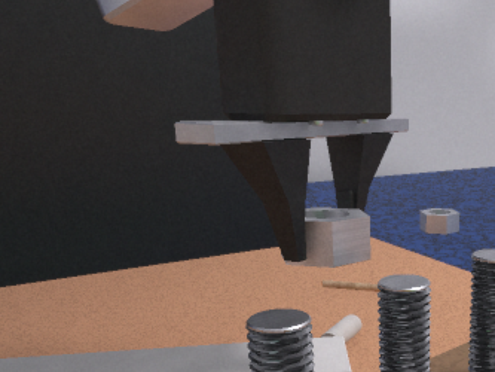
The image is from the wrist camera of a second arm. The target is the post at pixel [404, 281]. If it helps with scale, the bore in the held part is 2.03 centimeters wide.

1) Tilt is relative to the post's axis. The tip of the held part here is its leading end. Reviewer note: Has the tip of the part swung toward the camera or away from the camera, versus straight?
The tip has swung 2° toward the camera.
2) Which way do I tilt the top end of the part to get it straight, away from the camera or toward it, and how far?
Toward the camera, 2 degrees
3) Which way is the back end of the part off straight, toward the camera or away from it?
Away from the camera, by 2°.
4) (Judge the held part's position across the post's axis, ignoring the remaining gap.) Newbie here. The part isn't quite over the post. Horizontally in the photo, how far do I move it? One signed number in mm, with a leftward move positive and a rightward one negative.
-29.3 mm
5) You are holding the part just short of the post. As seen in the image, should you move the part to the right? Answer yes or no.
Yes
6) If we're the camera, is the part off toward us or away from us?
away from us
